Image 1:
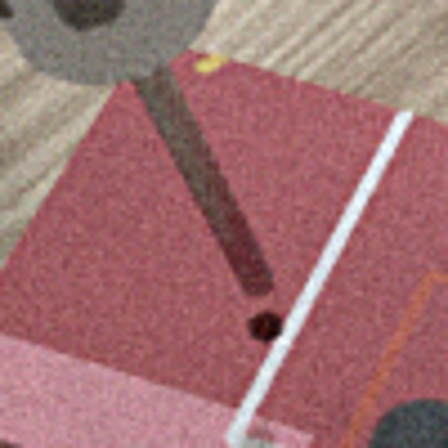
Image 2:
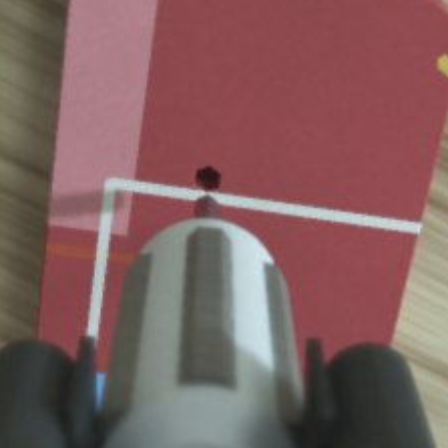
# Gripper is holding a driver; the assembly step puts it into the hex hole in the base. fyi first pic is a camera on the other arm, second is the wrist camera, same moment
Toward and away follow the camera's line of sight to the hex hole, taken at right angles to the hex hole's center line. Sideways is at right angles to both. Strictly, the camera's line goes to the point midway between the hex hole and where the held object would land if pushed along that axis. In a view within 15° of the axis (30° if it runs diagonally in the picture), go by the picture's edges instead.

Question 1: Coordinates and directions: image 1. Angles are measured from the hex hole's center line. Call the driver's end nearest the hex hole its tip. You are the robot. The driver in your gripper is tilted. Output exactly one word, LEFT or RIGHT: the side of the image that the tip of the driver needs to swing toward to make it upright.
LEFT
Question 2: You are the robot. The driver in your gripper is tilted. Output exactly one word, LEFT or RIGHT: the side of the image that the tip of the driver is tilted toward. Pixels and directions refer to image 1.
RIGHT
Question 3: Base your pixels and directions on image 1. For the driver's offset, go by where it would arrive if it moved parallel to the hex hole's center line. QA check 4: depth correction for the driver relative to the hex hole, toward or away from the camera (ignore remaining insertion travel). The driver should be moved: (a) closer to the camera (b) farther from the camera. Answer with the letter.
b
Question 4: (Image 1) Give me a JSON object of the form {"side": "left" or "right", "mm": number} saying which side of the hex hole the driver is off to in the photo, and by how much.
{"side": "right", "mm": 1}
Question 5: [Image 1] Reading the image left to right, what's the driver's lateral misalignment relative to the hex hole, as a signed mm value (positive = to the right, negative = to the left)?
+1 mm
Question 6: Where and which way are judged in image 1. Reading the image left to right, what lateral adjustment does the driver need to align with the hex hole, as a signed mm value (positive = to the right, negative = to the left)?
-1 mm
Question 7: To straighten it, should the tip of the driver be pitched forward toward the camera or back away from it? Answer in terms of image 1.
The tip should be pitched back away from the camera.
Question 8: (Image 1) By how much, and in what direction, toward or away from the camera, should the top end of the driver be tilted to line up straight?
3° toward the camera
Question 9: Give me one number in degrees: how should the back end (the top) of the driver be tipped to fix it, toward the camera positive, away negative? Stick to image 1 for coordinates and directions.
+3°
